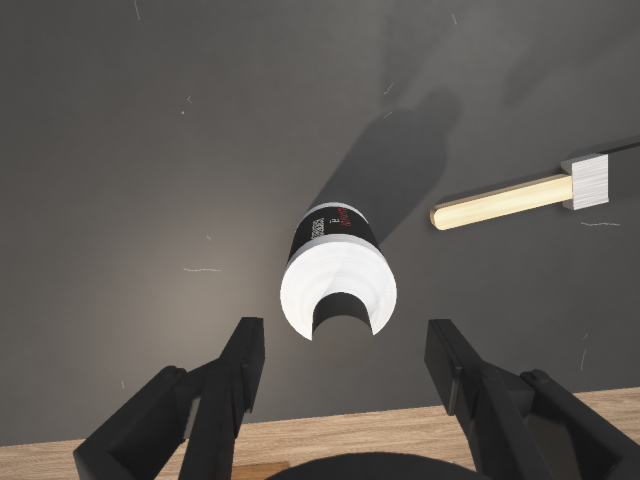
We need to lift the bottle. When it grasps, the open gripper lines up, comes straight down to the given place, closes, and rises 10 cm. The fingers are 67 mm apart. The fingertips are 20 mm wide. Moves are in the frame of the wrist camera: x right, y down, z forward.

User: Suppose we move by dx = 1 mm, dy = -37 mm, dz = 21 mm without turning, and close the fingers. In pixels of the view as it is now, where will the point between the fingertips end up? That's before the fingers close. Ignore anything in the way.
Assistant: [344, 249]

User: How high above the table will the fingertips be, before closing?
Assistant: 124 mm

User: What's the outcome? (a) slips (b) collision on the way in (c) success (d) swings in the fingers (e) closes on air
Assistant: e

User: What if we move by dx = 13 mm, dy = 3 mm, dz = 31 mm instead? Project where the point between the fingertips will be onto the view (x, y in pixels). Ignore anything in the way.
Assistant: [366, 327]

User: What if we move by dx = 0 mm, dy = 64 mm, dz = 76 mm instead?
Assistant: [336, 405]

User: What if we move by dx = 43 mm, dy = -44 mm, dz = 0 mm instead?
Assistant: [448, 233]

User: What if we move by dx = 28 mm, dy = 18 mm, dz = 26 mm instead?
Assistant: [397, 360]

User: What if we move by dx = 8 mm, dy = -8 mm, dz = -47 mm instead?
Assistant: [384, 360]

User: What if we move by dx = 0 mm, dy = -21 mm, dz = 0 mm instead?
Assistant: [345, 287]

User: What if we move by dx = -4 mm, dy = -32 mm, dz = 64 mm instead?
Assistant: [330, 254]

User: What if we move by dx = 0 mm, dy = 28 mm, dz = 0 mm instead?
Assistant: [345, 407]
